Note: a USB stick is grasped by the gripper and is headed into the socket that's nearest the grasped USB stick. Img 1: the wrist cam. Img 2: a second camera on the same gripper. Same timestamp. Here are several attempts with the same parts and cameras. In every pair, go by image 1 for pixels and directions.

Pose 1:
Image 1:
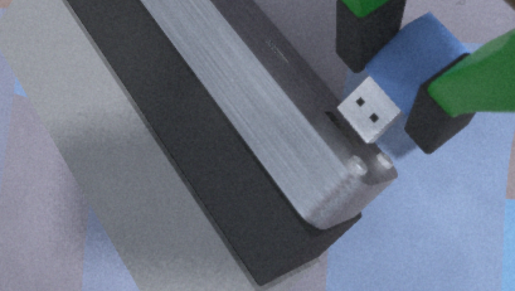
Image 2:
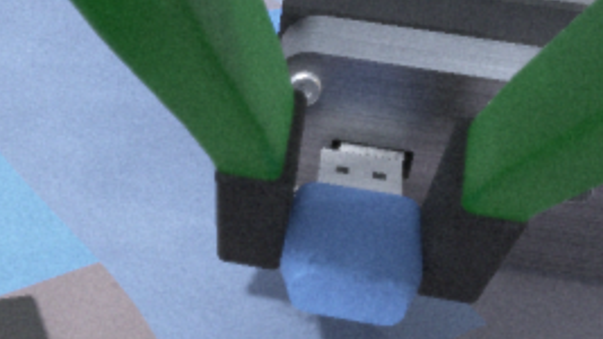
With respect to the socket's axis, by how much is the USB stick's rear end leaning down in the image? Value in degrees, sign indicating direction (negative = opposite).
+1
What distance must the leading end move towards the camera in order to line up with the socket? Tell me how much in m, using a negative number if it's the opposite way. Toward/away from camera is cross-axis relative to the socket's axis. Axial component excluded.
-0.0004

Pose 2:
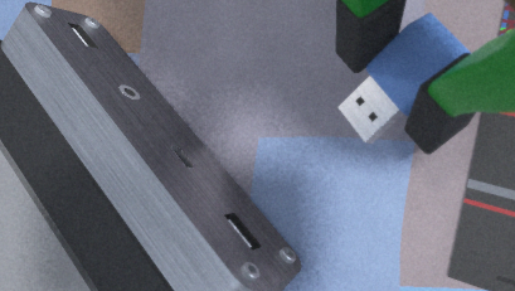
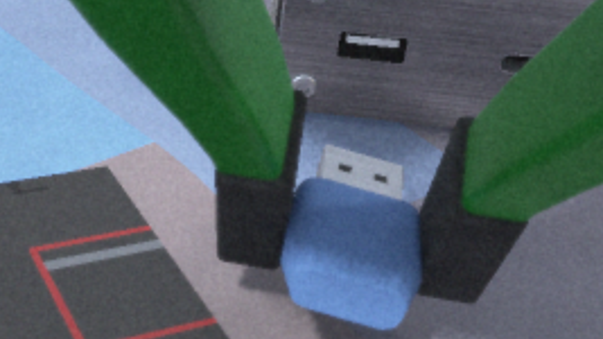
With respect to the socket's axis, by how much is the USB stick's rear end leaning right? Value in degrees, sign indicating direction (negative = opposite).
+5

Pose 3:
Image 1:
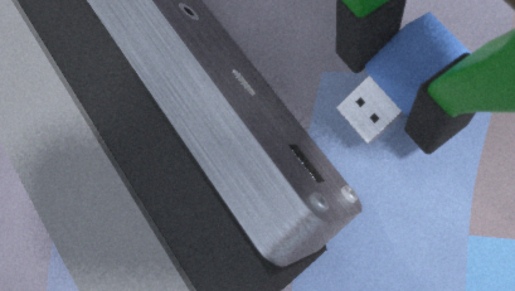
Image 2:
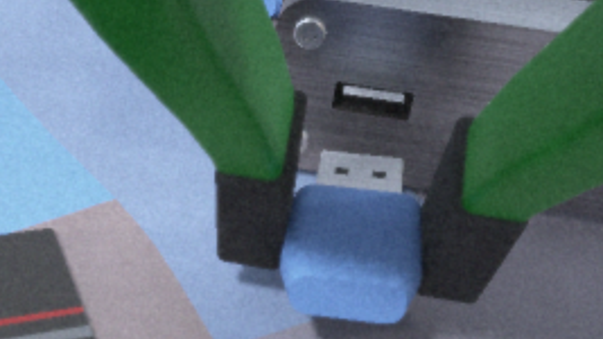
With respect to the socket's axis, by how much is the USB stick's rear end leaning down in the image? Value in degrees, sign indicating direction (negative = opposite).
0
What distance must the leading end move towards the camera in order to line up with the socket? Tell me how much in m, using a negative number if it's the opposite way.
+0.0035

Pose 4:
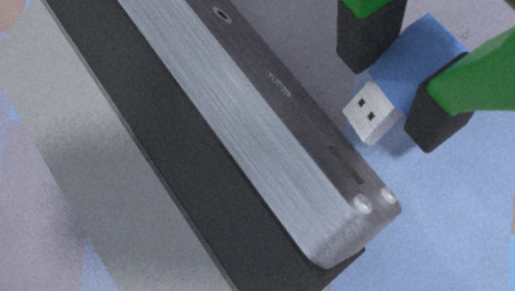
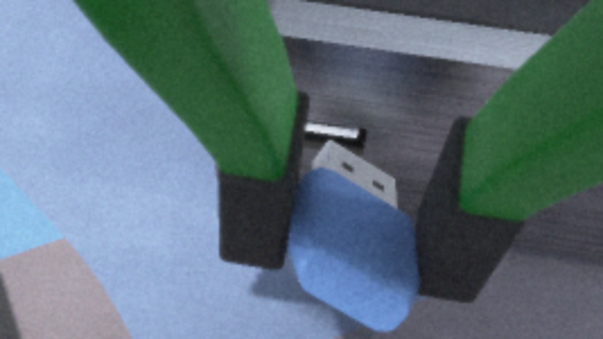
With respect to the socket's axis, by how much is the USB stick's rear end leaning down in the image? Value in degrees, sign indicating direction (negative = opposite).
-2
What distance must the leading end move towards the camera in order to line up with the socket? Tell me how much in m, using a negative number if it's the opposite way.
+0.0017

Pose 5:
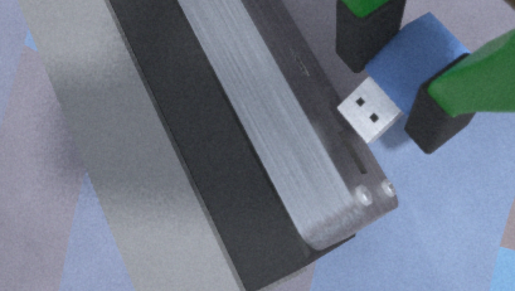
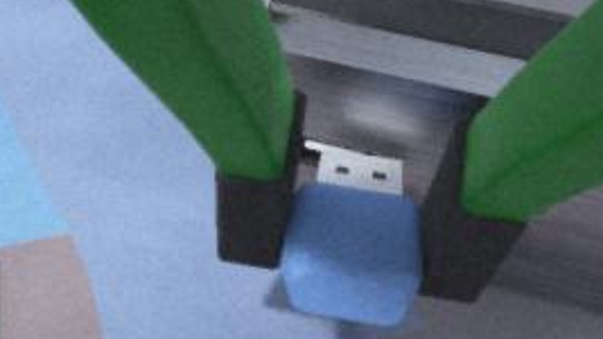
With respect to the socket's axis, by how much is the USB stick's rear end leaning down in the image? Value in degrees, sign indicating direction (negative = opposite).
-9
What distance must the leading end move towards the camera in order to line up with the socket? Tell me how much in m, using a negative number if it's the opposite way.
-0.0012
